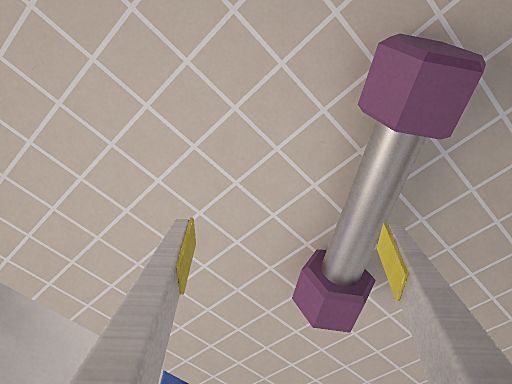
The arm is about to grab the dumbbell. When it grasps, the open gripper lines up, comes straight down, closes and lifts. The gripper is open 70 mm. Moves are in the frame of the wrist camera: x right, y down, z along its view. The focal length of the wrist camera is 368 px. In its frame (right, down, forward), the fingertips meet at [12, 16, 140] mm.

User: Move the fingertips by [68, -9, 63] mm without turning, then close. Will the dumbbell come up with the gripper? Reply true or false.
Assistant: true

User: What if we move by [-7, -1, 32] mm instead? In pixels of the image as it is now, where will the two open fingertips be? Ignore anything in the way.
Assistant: [191, 220] and [342, 224]

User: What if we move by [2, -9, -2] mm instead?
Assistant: [199, 208] and [386, 213]

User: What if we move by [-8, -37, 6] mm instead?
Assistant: [177, 135] and [354, 139]

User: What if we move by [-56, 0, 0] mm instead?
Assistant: [48, 230] and [232, 235]

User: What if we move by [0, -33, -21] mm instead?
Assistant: [184, 134] and [401, 139]

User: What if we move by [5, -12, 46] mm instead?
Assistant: [221, 197] and [359, 200]

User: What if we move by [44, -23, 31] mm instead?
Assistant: [301, 173] and [452, 177]
